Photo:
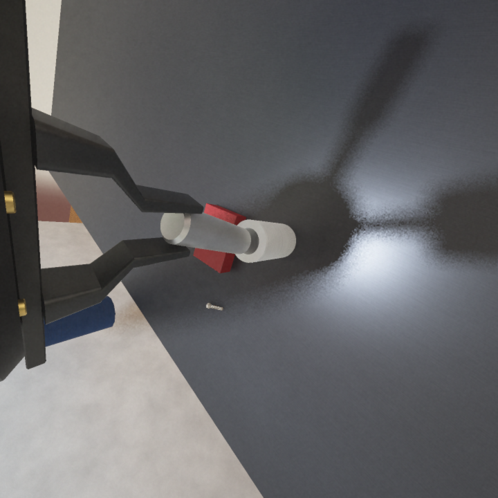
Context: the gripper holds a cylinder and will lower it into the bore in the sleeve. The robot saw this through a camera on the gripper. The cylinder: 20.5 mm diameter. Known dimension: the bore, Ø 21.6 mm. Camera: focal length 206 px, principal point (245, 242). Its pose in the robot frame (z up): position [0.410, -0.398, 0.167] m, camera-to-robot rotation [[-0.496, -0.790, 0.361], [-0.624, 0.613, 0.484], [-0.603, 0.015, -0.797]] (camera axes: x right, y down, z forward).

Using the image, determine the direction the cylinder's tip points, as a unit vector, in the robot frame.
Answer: [-0.02, 0.20, -0.98]
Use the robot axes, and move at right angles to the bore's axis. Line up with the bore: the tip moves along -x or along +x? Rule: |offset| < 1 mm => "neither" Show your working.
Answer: Move down in the image ≈ 0.1 mm, along [-0.79, 0.61, 0.00]
Move farther from the camera ≈ 0.3 mm, along [0.61, 0.79, 0.00]
x: 0.1 × -0.79 + 0.3 × 0.61 = 0.1 mm
Answer: neither
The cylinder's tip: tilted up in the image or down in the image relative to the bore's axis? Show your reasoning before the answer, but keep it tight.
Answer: Tip at (240, 241)
50 mm back along its center line: (195, 229)
If it were straight, that would be at (186, 242)
The difference has a component of 12.3 px up in the image
At about 1.76 px/mm, that's 12.3 / 1.76 = 7.0 mm
Its back end leans asin(7.0 / 50) = 8° that way, so its tip points down in the image
Answer: Down
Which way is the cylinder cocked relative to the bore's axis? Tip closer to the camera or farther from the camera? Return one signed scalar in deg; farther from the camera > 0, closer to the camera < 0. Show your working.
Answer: Tip at (240, 241)
50 mm back along its center line: (195, 229)
If it were straight, that would be at (186, 242)
The difference has a component of 8.2 px closer to the camera
At about 1.13 px/mm, that's 8.2 / 1.13 = 7.3 mm
Its back end leans asin(7.3 / 50) = 8° that way, so its tip points farther from the camera
Answer: 8
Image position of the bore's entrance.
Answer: (247, 241)
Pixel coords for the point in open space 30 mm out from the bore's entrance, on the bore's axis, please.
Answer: (222, 241)
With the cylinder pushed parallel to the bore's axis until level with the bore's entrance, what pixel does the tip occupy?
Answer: (248, 241)
